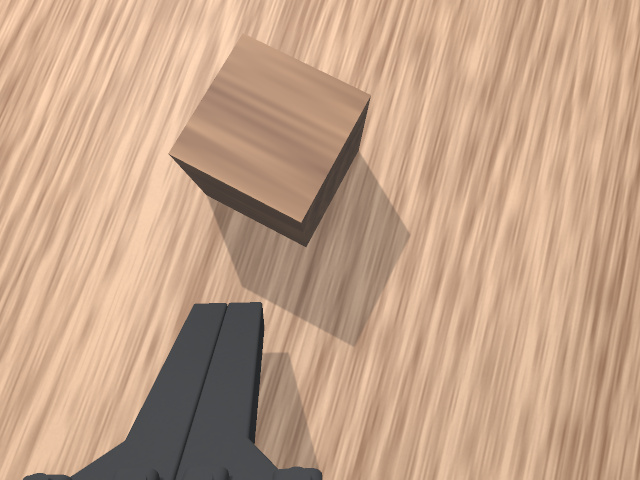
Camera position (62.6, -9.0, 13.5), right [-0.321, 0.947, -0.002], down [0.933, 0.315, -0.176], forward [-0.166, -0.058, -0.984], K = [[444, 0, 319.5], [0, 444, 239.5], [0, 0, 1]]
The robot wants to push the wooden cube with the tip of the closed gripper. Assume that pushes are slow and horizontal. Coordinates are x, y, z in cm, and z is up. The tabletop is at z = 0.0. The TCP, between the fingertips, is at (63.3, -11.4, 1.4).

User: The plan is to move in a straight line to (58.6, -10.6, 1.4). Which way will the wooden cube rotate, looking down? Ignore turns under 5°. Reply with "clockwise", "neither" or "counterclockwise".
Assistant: counterclockwise

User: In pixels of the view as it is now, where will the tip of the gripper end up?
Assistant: (311, 166)

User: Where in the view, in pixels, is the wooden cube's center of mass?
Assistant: (277, 151)

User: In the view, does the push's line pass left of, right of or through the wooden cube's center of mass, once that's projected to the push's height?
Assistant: Right of it

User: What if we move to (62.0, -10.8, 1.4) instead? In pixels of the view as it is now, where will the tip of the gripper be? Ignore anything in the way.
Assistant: (265, 278)
